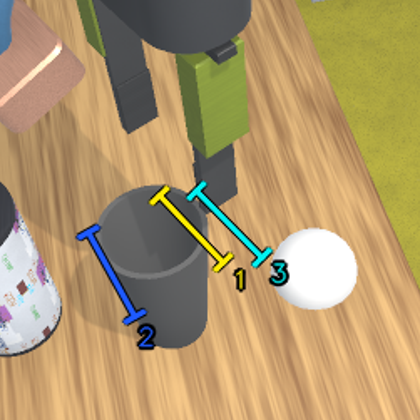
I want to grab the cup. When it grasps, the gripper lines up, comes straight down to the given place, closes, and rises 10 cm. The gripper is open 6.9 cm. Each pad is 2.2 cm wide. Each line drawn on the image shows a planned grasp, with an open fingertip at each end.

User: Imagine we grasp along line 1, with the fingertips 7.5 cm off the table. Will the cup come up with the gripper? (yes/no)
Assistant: no
